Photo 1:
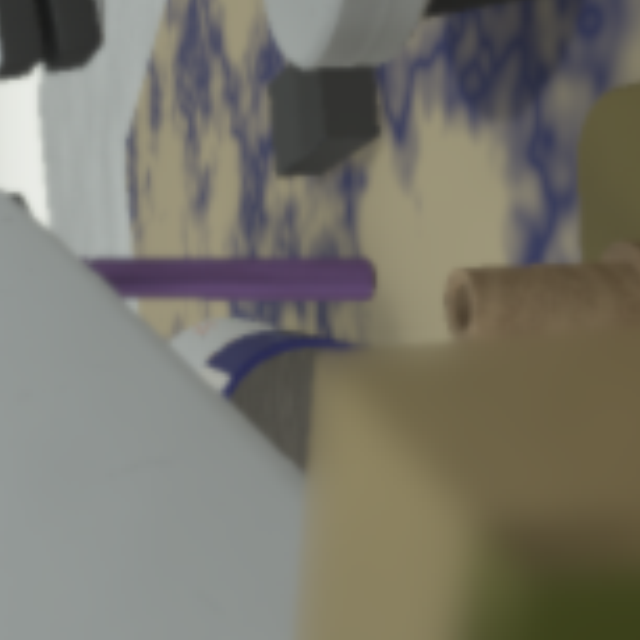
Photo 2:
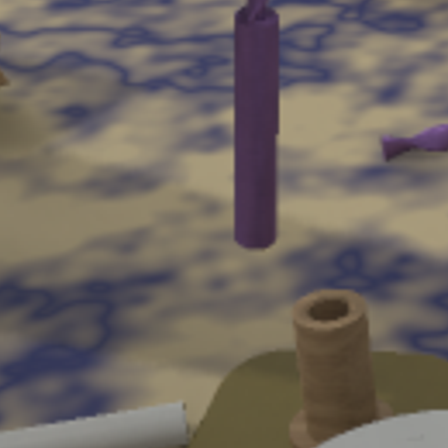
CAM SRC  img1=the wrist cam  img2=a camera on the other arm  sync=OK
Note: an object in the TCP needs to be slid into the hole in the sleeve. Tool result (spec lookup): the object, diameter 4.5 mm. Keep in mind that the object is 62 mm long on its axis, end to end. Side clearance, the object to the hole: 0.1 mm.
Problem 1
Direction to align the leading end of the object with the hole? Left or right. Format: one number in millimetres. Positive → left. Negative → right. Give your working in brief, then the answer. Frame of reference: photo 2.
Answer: Leading end at (255, 241), hole at (329, 308)
Gap along the axis ≈ 10.9 mm
Pushed straight in, it lands at (267, 324)
Its miss has a component of 63.7 px left
Scale that way ≈ 9.15 px/mm
Offset = 63.7 / 9.15 = 7.0 mm
Answer: -7.0
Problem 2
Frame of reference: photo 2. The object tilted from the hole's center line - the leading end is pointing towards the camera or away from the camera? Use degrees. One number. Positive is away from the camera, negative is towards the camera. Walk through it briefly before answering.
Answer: Leading end at (255, 241)
20 mm back along its center line: (256, 81)
If it were straight, that would be at (233, 74)
The difference has a component of 6.7 px towards the camera
At about 4.04 px/mm, that's 6.7 / 4.04 = 1.7 mm
Its tail end leans asin(1.7 / 20) = 5° that way, so its leading end points away from the camera
Answer: 5
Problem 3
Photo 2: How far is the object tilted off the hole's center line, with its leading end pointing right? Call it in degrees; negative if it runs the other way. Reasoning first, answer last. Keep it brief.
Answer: Leading end at (255, 241)
20 mm back along its center line: (256, 81)
If it were straight, that would be at (233, 74)
The difference has a component of 22.6 px right
At about 10.1 px/mm, that's 22.6 / 10.1 = 2.2 mm
Its tail end leans asin(2.2 / 20) = 6° that way, so its leading end points left
Answer: -6
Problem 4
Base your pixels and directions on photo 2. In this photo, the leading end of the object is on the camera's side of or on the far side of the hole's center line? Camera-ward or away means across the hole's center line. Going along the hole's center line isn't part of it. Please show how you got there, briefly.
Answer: Photo 2: leading end at (255, 241), hole at (329, 308)
Photo 1: leading end at (372, 279), hole at (460, 307)
Let g be the gap along the axis, d the offset away from photo 2's camera, and s the offset to the right in photo 2
s ≈ -7.0 mm
In photo 2 it looks 8.3 mm out along the axis: 0.84 g + 0.54 d + 0.01 s = 8.3
In photo 1 it looks -3.2 mm across the axis (down is positive): 0.97 d + 0.24 s = -3.2
Solving: g = 11.0 mm, d = -1.6 mm
Answer: Camera's side
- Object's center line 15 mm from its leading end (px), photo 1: (217, 278)
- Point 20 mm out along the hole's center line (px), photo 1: (265, 315)
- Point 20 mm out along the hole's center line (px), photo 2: (311, 153)
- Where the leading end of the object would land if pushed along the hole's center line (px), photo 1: (484, 274)
